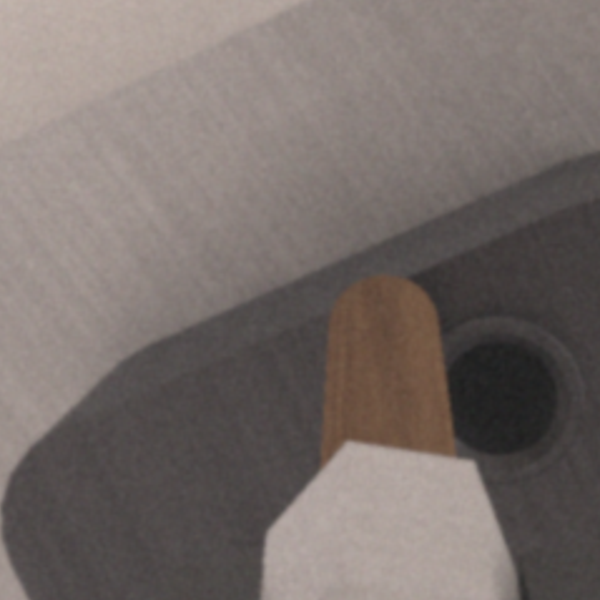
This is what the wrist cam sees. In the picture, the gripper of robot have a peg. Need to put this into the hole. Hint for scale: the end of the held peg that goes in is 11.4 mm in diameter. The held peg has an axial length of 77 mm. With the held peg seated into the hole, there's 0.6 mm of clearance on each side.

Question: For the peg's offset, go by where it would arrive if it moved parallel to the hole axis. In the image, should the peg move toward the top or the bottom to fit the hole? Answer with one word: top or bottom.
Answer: bottom

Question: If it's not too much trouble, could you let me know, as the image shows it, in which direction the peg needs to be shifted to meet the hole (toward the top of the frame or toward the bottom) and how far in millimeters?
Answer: Toward the bottom of the frame, 8.4 mm

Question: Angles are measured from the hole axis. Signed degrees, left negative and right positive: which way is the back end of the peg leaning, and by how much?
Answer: +6°

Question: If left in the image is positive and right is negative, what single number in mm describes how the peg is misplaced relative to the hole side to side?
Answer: +12.0 mm

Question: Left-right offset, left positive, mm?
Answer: 12.0 mm

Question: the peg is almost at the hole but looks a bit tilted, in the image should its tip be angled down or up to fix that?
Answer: its tip should be angled down.

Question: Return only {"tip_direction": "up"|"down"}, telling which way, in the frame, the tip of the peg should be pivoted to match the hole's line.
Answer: {"tip_direction": "down"}

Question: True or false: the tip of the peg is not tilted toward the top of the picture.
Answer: False
